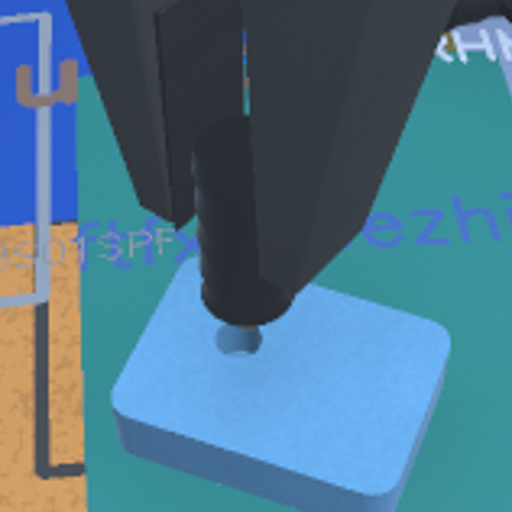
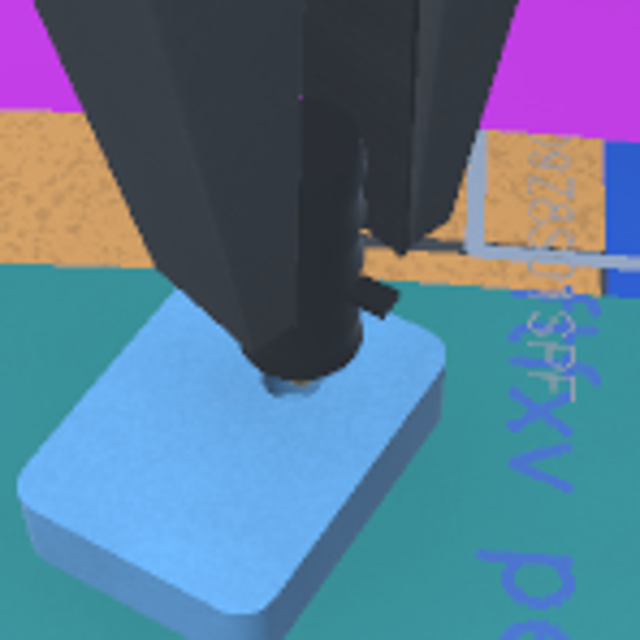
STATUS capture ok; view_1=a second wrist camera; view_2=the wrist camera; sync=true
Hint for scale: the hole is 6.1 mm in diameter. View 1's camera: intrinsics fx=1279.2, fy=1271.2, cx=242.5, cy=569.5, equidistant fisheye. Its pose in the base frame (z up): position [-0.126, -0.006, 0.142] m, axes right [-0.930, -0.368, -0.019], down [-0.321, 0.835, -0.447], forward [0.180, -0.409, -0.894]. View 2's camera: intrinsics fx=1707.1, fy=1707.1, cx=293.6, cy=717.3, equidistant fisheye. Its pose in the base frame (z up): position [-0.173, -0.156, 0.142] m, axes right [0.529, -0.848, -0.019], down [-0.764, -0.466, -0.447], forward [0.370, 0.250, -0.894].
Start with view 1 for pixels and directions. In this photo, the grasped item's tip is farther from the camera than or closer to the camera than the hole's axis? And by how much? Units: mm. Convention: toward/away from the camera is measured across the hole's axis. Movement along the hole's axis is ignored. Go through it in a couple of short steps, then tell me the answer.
View 1: tip at (248, 323), hole at (238, 339)
View 2: tip at (301, 376), hole at (292, 375)
Let g be the gap along the axis, d the offset away from view 1's camera, and s the offset to the right in view 1
s ≈ 1.4 mm
In view 1 it looks 2.0 mm out along the axis: 0.6 g + 0.8 d - 0.01 s = 2.0
In view 2 it looks 0.9 mm across the axis (right is positive): 0.98 d - 0.18 s = 0.9
Solving: g = 1.8 mm, d = 1.2 mm
Answer: Farther, 1.2 mm
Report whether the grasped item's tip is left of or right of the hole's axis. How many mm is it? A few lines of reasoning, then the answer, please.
Tip at (248, 323), hole at (238, 339)
Gap along the axis ≈ 1.8 mm
Pushed straight in, it lands at (248, 331)
Its miss has a component of 10.6 px right
Scale that way ≈ 7.7 px/mm
Offset = 10.6 / 7.7 = 1.4 mm
Answer: Right, 1.4 mm
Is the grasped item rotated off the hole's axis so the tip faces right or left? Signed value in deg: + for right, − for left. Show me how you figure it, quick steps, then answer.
Tip at (248, 323)
30 mm back along its center line: (244, 160)
If it were straight, that would be at (244, 160)
The difference has a component of 0.0 px left
At about 9.08 px/mm, that's 0.0 / 9.08 = 0.0 mm
Its top leans asin(0.0 / 30) = 0° that way
Answer: 0
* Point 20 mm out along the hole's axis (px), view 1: (234, 237)
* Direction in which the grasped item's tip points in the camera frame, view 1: [0.02, 0.45, 0.89]
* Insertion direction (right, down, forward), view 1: [0.02, 0.45, 0.89]
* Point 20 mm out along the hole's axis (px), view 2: (288, 239)
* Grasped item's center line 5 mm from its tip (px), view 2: (300, 344)
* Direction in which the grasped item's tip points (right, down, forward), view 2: [0.02, 0.45, 0.89]
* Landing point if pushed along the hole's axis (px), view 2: (301, 388)
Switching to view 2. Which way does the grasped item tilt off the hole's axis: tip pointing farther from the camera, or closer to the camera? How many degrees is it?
0°
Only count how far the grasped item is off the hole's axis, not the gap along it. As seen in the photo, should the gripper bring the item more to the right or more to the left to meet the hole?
It should bring it more to the left.
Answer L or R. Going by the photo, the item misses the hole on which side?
R
